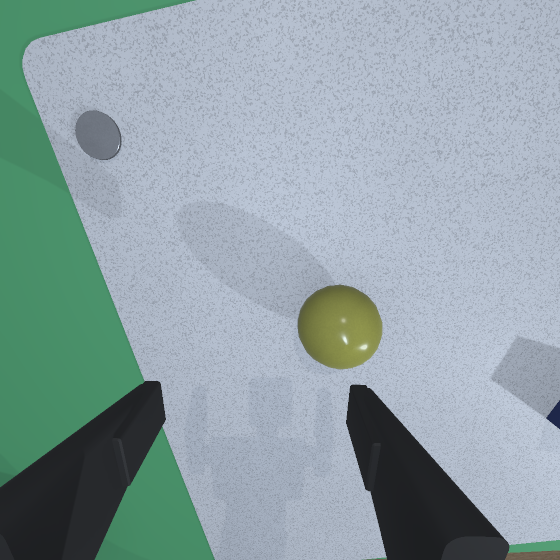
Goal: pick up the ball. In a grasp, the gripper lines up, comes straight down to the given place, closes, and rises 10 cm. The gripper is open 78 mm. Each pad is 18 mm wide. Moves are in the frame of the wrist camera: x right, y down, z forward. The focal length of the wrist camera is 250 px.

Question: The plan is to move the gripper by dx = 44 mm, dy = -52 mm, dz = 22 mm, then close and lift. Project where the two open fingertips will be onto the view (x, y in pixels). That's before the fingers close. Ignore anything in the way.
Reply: (269, 279) and (422, 282)

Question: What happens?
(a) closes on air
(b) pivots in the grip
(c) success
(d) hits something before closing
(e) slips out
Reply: e
